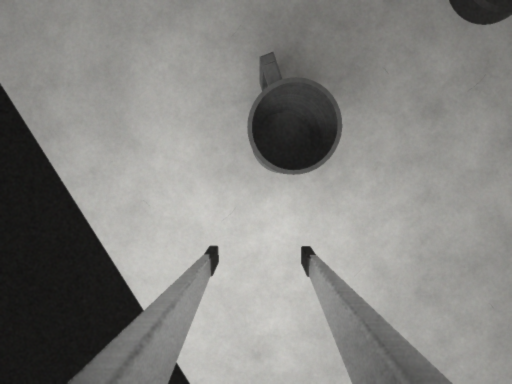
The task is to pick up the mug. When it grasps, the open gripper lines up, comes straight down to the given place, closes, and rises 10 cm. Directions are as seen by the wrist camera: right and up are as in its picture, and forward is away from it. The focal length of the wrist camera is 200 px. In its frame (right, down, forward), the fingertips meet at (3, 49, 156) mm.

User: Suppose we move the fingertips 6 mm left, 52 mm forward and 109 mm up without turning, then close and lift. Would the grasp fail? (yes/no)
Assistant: no
